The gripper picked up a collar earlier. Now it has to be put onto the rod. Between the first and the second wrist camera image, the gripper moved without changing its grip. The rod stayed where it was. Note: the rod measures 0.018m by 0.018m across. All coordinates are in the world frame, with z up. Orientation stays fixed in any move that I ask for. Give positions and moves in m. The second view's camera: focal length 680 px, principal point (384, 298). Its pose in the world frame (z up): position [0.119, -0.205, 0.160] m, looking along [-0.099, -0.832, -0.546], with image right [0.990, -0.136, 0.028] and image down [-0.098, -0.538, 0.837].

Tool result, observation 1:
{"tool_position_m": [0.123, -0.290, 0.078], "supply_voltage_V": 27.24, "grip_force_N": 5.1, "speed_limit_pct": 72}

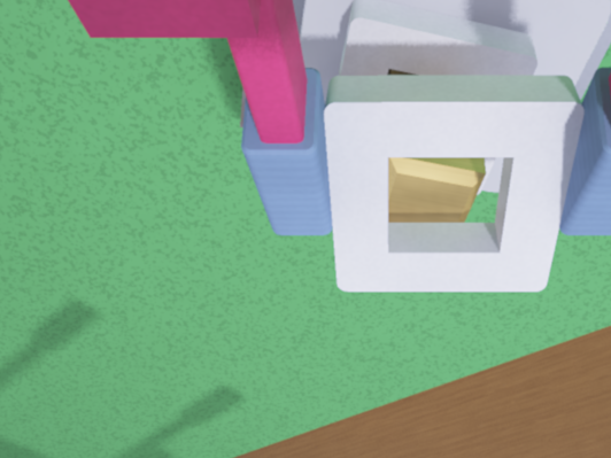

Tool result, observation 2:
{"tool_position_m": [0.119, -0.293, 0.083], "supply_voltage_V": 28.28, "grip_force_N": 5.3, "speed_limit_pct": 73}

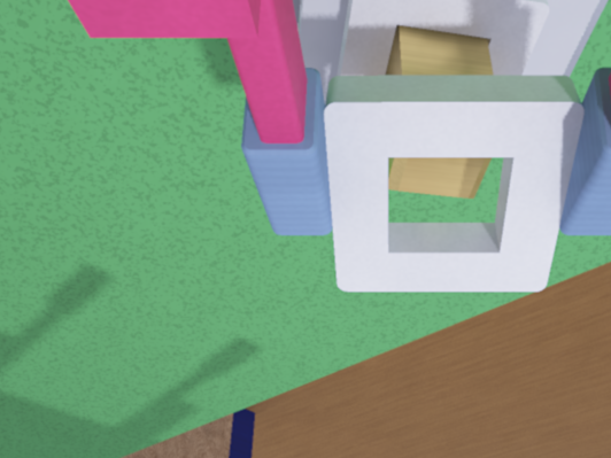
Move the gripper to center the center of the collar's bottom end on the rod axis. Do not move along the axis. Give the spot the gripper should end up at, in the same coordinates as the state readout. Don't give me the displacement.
[0.119, -0.300, 0.083]
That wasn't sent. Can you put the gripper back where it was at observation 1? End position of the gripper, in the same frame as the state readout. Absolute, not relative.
[0.123, -0.290, 0.078]
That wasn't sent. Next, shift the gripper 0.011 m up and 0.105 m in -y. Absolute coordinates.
[0.119, -0.398, 0.094]
